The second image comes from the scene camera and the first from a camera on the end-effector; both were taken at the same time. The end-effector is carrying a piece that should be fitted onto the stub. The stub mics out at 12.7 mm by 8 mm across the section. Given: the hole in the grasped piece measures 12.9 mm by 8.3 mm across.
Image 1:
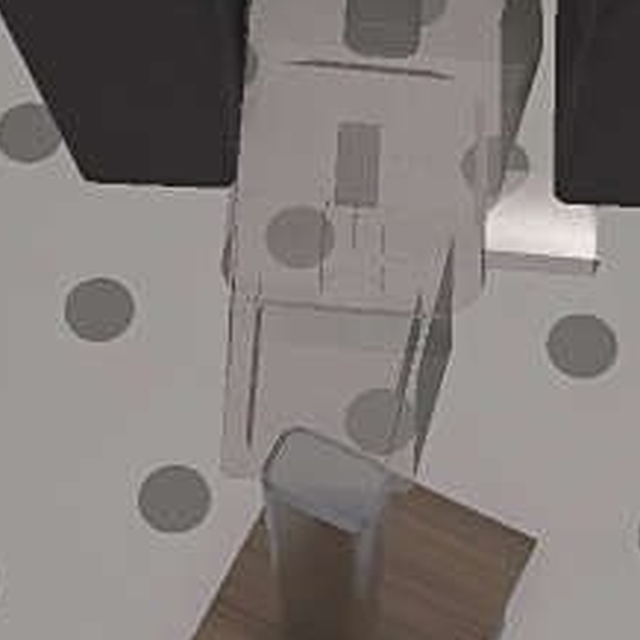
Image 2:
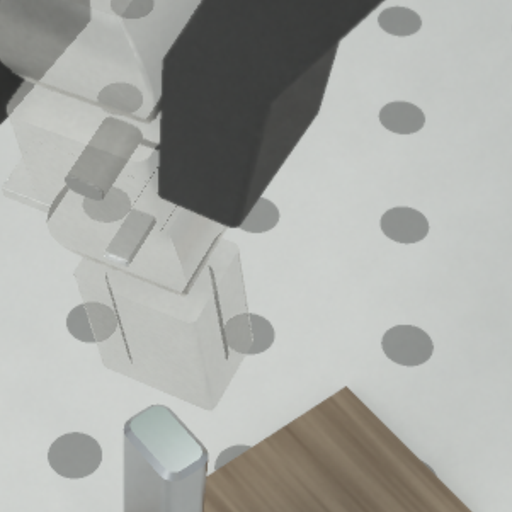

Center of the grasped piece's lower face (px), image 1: (320, 426)
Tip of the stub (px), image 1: (326, 475)
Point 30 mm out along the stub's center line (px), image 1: (323, 358)
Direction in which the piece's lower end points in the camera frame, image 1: [-0.09, 0.43, 0.90]
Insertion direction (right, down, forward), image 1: [0.00, 0.28, 0.96]
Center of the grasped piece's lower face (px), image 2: (178, 352)
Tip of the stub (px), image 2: (165, 438)
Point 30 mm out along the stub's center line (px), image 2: (171, 310)
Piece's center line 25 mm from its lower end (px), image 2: (153, 249)
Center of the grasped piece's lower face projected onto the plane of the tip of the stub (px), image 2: (174, 430)
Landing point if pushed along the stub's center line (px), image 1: (321, 492)
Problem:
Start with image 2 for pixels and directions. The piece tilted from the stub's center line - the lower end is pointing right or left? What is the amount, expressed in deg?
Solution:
8° right
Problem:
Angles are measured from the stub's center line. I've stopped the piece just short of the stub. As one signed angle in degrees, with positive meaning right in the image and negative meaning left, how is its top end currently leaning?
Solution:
-8°
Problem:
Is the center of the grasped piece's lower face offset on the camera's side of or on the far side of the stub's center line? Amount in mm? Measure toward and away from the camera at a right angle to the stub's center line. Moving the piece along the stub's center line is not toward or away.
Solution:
1.5 mm to the far side
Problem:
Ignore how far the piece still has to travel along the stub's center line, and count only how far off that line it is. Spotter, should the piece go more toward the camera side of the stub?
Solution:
Yes
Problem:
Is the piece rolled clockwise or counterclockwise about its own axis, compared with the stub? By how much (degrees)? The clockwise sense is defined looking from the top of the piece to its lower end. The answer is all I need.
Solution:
24° counterclockwise
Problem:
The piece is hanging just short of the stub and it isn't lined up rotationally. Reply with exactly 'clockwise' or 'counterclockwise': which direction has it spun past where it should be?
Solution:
counterclockwise
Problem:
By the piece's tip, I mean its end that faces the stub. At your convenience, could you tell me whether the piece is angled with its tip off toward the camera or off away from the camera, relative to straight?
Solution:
Away
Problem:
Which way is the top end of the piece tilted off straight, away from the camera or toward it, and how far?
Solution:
Toward the camera, 6 degrees
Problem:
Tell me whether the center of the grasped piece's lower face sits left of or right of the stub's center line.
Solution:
Right
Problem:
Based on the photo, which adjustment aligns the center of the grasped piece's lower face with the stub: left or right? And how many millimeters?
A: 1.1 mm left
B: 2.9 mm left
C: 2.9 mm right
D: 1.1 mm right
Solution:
A
